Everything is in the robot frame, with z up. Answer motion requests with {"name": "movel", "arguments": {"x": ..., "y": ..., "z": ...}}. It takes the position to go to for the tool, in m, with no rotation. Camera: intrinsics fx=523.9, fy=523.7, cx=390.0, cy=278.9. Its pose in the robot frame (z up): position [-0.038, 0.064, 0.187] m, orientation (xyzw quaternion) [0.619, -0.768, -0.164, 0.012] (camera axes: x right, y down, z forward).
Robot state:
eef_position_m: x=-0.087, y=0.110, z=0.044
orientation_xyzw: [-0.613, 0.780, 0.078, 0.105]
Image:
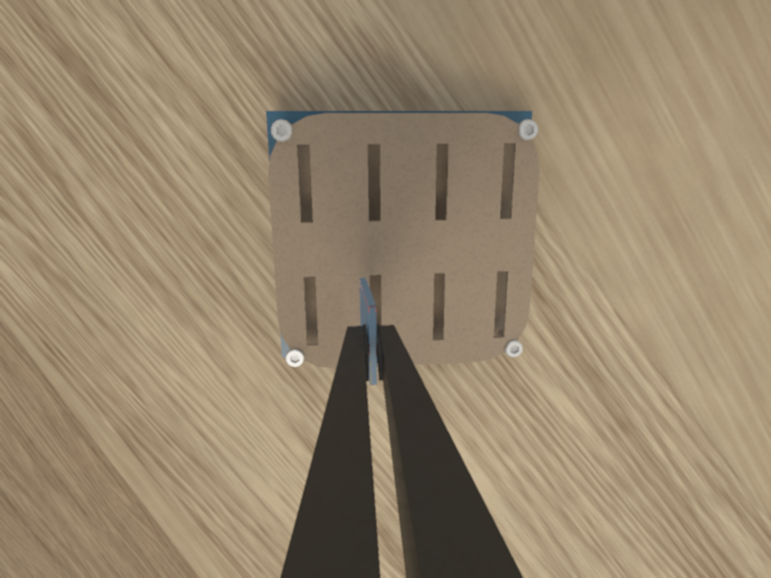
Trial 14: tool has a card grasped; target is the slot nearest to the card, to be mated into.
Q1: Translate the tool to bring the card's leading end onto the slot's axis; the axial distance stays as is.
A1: {"name": "movel", "arguments": {"x": -0.091, "y": 0.106, "z": 0.043}}
